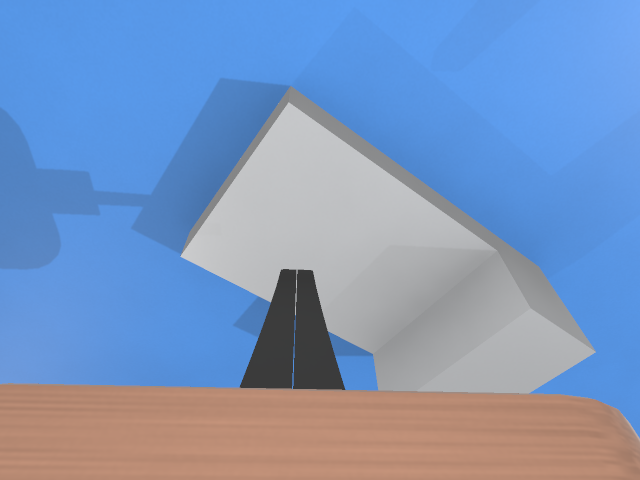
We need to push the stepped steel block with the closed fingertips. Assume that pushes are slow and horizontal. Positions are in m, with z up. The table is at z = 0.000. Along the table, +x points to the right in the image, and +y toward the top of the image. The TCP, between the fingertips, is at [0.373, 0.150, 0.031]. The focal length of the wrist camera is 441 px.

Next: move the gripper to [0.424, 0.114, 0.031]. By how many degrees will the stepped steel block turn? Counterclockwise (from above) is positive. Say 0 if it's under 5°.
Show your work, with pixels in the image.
The push goes from [296, 274] to [466, 362].
In the image, it goes mostly right.
The center of mass is at [406, 292]. Projected to the push's height, it's at [417, 335].
The push's line passes through the center of mass.
Pushing right, through the center of mass, slides it with almost no turn.
Answer: 0
